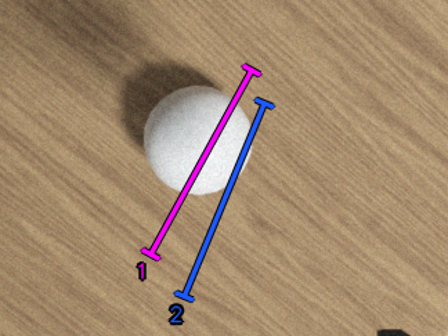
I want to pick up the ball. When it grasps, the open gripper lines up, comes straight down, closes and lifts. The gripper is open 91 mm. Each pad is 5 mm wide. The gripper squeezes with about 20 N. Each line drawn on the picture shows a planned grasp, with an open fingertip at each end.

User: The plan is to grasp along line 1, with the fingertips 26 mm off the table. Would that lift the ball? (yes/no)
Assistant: yes
